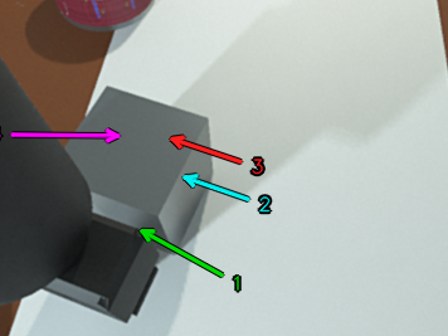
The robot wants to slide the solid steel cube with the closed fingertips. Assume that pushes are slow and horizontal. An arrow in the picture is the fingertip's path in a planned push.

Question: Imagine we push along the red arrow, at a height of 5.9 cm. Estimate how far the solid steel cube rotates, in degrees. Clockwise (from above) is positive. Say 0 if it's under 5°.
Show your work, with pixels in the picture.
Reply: The push goes from [240, 161] to [172, 138].
In the picture, it goes mostly left.
The center of mass is at [142, 174]. Projected to the push's height, it's at [132, 150].
The push's line passes above the center of mass.
Pushing left, above the center of mass, turns it counterclockwise.
Answer: -11
